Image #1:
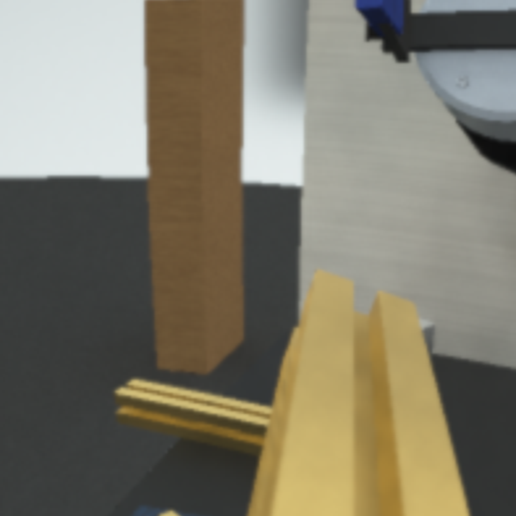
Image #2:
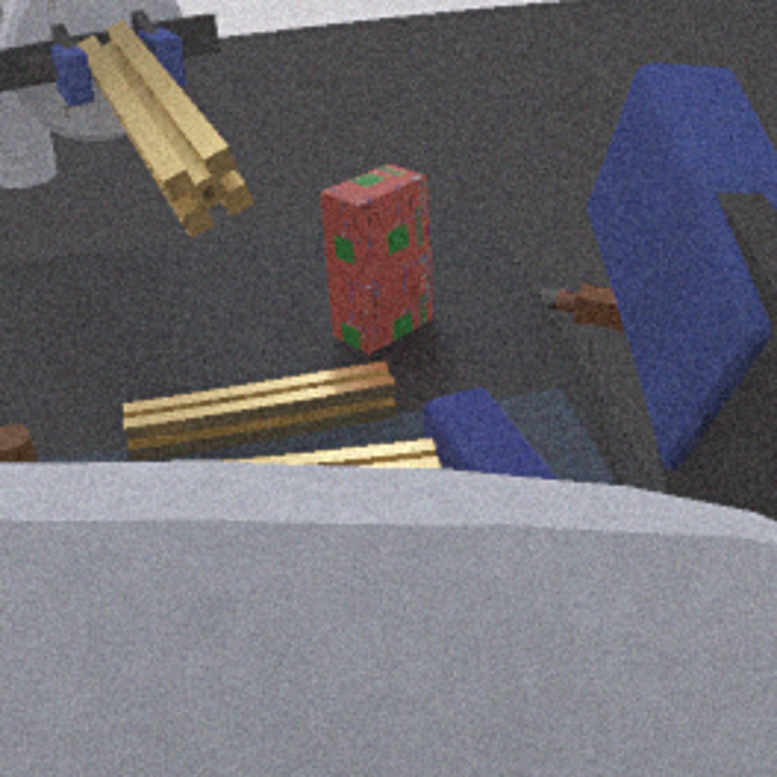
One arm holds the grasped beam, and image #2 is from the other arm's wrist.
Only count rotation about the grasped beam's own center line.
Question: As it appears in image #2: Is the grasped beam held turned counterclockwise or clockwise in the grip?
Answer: counterclockwise
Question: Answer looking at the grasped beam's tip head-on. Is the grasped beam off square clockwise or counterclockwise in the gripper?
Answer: counterclockwise
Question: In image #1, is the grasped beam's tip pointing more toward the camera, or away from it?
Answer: away
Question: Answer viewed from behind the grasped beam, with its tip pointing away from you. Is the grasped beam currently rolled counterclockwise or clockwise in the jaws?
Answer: clockwise
